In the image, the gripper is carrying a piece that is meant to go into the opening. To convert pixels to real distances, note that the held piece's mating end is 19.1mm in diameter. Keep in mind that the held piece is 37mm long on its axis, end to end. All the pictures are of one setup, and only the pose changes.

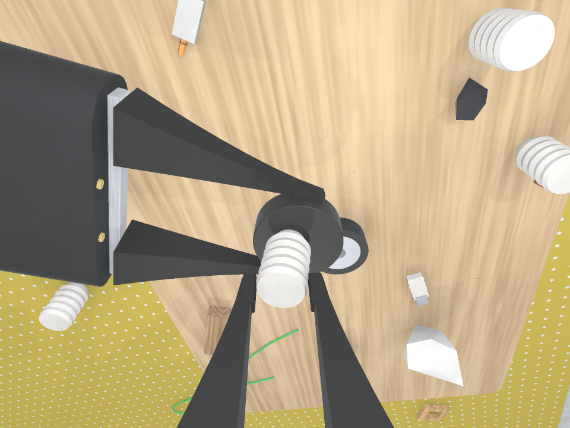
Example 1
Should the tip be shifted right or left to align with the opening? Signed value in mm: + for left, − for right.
-1.8

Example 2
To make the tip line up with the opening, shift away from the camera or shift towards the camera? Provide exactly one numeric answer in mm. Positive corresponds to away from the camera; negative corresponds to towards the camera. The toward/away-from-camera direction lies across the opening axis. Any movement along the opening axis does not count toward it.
0.1

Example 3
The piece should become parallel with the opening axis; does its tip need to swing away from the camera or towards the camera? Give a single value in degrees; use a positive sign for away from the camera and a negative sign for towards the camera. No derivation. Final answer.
-1

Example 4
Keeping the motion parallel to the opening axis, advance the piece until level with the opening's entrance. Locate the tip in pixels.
x=289, y=238

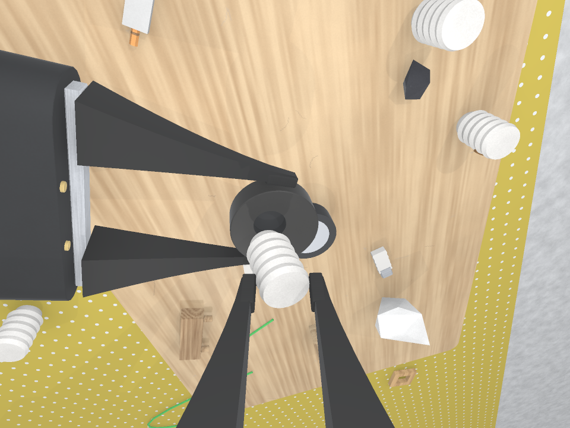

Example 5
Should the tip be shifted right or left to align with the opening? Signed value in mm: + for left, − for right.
-4.3

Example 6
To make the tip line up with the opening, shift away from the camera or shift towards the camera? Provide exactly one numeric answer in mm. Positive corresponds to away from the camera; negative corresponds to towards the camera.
-4.0

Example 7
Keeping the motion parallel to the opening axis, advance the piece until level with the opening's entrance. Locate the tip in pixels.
x=263, y=231
